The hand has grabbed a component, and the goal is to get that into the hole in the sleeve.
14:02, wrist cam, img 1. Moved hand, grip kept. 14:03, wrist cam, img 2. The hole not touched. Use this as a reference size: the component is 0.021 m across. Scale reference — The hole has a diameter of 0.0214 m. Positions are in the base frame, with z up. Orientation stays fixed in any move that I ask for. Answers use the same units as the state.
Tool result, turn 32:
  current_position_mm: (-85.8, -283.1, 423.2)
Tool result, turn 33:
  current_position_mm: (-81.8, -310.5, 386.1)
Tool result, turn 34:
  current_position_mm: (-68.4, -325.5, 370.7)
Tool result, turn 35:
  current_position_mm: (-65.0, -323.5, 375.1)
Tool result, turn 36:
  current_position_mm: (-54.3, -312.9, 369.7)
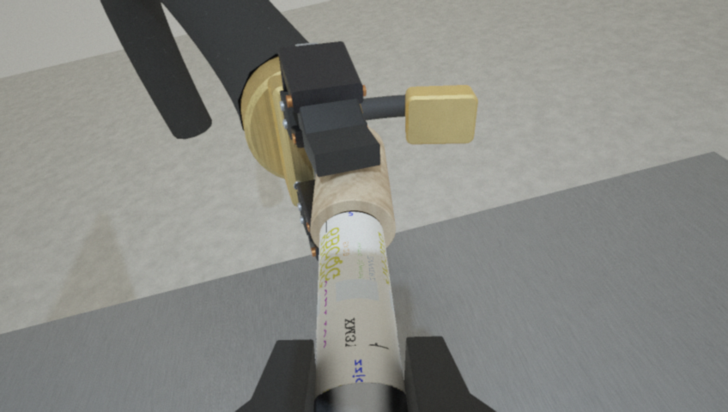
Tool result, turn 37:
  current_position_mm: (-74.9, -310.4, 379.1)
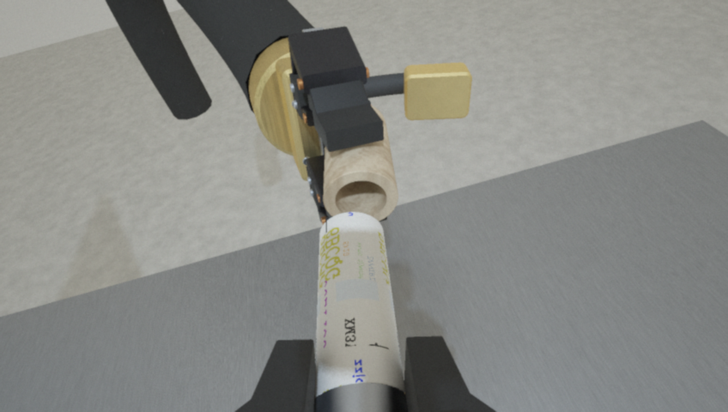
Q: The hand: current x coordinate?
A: -74.9 mm

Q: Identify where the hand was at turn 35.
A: (-65.0, -323.5, 375.1)
